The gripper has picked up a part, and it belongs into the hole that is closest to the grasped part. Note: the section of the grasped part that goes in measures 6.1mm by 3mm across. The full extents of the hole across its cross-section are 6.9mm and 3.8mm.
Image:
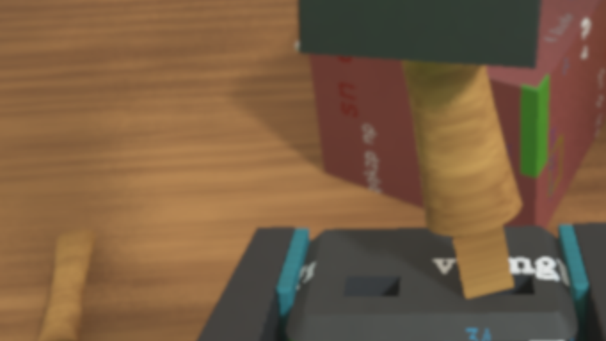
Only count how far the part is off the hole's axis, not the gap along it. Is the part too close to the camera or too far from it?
Too close
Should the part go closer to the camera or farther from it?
Farther
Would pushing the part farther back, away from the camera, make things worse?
No
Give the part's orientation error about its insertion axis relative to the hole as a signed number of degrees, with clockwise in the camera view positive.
-9°
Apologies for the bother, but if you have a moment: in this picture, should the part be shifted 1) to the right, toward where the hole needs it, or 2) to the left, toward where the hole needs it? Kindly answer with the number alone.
1
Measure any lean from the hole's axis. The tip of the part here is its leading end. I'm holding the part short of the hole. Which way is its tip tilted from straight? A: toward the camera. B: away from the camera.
B
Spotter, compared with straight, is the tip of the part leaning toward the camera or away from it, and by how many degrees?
Away from the camera, 4°
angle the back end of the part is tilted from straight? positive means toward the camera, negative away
+4°
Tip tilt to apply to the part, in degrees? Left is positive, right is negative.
+9°
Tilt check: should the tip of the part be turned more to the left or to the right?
left
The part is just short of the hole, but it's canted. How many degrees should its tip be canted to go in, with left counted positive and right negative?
+9°
